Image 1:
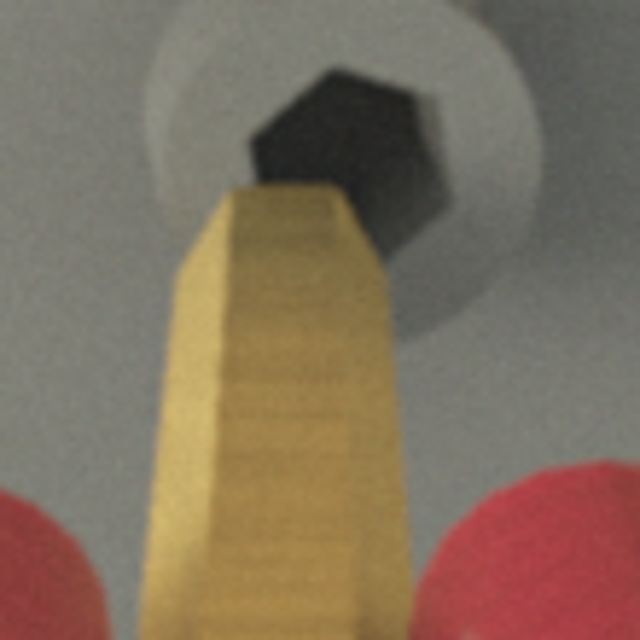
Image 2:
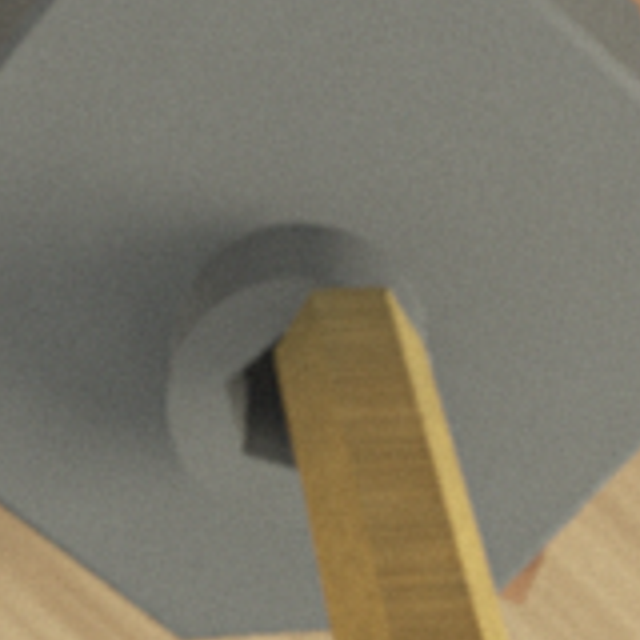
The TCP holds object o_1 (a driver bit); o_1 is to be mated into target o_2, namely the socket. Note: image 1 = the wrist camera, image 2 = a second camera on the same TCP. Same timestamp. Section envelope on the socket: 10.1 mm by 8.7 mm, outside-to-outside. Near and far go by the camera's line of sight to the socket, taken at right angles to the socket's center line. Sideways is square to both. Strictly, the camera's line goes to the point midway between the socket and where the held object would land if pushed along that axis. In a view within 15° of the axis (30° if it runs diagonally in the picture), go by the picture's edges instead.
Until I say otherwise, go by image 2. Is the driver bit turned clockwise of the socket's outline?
No.
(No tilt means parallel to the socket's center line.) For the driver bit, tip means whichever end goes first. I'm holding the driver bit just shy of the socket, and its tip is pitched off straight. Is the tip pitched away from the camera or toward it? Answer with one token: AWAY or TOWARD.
TOWARD
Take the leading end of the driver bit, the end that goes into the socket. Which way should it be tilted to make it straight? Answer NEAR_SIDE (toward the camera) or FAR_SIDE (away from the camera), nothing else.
FAR_SIDE
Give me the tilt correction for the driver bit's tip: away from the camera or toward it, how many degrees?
Away from the camera, 5°
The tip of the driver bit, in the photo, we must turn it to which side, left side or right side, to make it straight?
right
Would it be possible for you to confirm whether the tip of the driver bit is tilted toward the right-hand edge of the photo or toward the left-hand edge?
It is tilted toward the left-hand edge.
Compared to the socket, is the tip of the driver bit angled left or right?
Left.
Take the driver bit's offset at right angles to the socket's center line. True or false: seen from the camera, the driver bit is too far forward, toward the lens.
True
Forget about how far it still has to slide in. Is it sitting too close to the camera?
Yes
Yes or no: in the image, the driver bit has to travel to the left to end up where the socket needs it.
Yes
